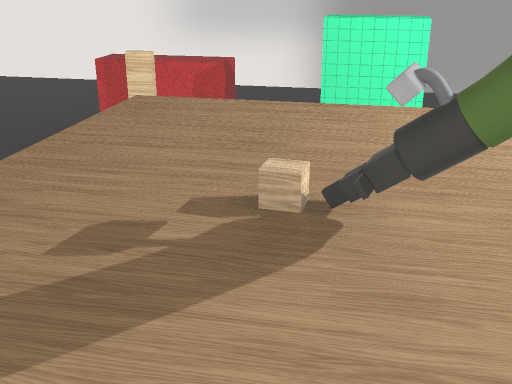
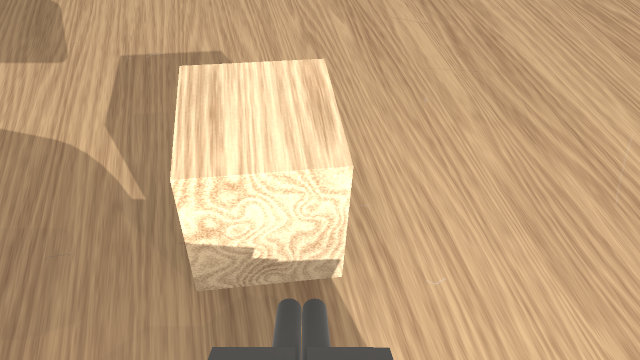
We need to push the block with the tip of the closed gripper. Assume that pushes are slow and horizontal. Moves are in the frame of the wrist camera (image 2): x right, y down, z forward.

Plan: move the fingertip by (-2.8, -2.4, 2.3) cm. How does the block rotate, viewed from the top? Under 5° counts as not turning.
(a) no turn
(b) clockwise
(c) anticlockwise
b

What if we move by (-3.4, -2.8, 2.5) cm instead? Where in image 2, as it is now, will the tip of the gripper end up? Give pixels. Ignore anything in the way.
(191, 222)
